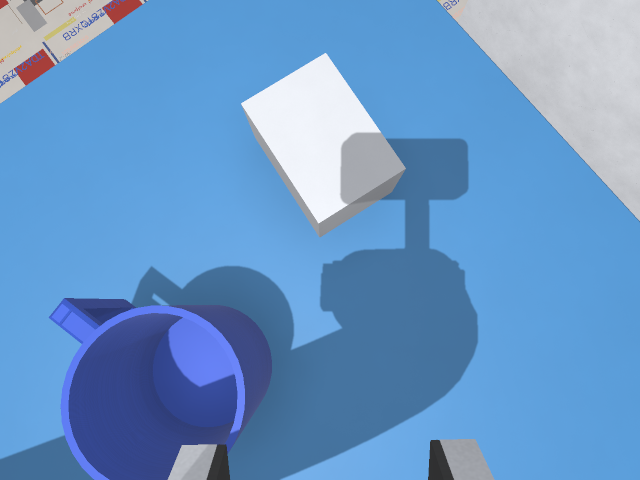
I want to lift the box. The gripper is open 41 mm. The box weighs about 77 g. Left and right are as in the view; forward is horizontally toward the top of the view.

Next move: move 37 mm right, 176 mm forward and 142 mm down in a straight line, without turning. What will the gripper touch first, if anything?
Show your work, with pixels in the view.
Path of the gripper's tip: (329, 477) to (388, 62)
Height above the table: 210 mm to 69 mm
Nothing is in the way.
Answer: Nothing
